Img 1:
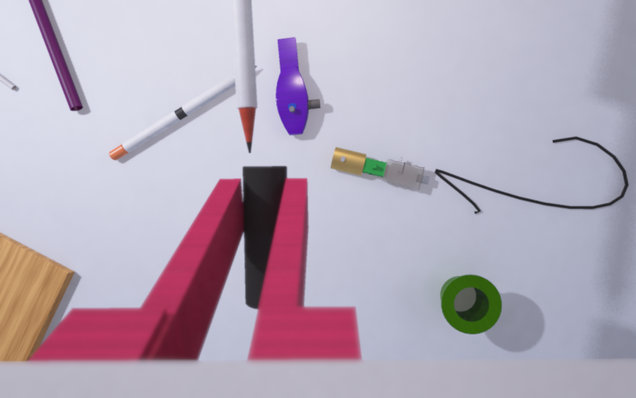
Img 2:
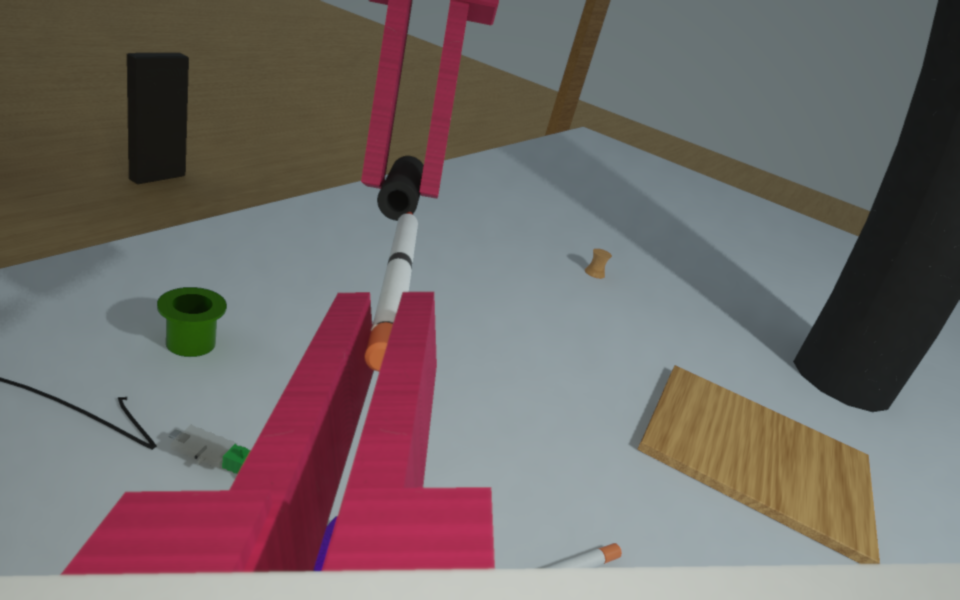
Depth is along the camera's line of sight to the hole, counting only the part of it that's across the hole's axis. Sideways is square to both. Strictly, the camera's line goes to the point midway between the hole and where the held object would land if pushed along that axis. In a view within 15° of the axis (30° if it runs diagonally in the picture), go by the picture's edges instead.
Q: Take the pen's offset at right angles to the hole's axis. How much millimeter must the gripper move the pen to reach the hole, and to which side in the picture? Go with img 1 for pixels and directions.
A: 5 mm to the right
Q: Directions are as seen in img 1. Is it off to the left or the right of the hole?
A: left
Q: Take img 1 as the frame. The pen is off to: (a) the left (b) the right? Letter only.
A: a
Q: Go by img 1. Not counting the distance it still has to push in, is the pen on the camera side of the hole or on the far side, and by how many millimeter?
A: On the far side, 3 mm.
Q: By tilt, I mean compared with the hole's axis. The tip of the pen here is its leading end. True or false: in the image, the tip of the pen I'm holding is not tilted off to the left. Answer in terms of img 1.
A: True
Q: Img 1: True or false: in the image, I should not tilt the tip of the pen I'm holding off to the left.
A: False
